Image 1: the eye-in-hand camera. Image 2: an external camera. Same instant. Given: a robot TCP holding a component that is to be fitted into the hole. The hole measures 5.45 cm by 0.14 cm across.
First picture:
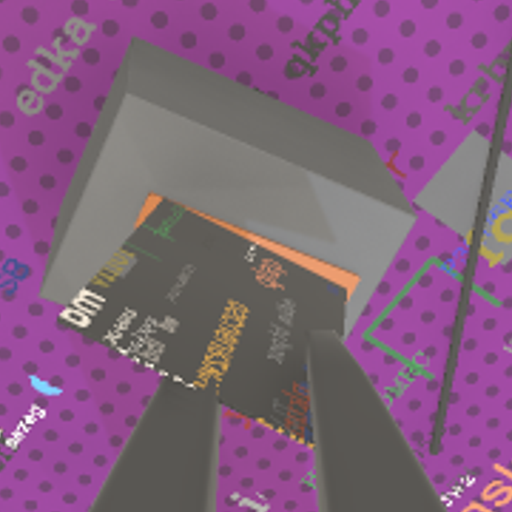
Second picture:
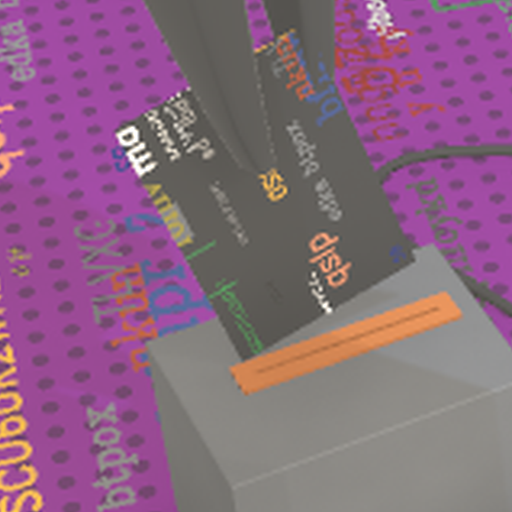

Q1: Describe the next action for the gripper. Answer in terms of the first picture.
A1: Swing the component's back end 11 degrees right and 11 degrees away from the camera, pivoting on its tip. Shift the component 1.9 mm left and 5.8 mm away from the camera. Then slide it straight in.

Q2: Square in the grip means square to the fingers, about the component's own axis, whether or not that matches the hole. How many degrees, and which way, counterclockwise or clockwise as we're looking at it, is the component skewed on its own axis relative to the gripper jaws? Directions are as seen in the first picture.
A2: 27 degrees clockwise

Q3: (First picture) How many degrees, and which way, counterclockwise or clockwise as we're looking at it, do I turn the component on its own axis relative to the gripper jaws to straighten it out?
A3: 27 degrees counterclockwise
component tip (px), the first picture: [255, 244]
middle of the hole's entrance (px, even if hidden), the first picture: [250, 253]
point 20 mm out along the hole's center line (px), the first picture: [257, 287]
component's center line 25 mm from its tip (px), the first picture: [242, 275]
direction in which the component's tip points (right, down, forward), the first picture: [0.12, -0.29, 0.95]
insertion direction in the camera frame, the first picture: [-0.10, -0.43, 0.90]
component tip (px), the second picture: [329, 310]
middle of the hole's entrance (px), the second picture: [347, 340]
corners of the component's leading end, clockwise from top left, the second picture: [246, 358], [410, 262], [412, 263], [247, 360]
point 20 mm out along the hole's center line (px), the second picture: [340, 284]
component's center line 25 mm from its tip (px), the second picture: [297, 247]
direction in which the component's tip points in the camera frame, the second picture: [0.24, 0.63, 0.74]
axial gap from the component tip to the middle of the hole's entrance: 7.0 mm
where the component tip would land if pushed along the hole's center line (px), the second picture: [332, 330]
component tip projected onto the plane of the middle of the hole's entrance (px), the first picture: [253, 233]

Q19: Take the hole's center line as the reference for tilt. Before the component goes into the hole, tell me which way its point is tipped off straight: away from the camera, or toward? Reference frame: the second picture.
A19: Away

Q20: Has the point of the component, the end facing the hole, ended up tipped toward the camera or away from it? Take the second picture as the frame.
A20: Away from it
